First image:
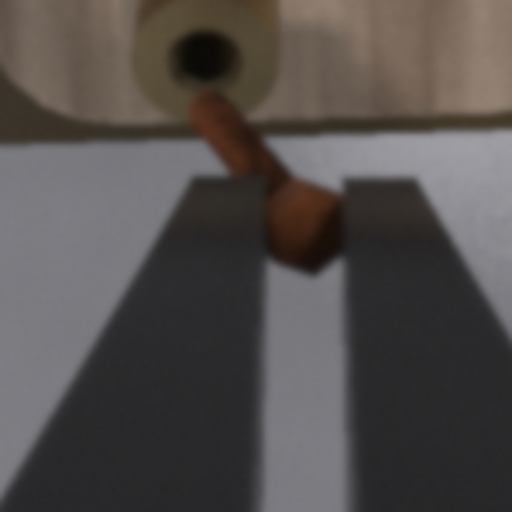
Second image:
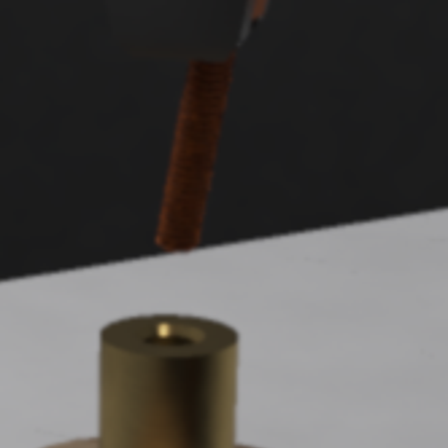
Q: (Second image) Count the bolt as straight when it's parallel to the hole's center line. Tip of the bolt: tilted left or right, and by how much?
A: Left by 8°
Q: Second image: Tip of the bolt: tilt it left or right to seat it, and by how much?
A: Right by 8°
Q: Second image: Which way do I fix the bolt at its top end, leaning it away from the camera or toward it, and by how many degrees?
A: Away from the camera, 20°
